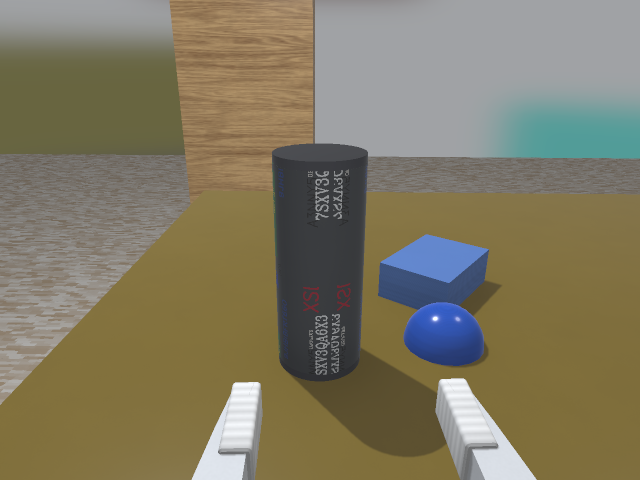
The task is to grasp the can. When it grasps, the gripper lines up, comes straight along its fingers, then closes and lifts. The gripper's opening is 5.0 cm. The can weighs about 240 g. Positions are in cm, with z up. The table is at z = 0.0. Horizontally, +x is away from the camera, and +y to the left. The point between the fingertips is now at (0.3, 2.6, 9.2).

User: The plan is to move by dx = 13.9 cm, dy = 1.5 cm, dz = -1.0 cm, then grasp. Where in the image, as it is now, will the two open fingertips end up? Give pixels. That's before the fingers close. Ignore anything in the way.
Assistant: (265, 246) and (352, 245)

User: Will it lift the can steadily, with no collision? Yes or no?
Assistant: No

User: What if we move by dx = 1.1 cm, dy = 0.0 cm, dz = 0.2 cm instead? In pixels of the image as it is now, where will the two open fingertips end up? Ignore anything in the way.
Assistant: (265, 368) and (429, 365)

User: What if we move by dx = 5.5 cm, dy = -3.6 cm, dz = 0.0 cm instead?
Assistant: (368, 303) and (493, 301)
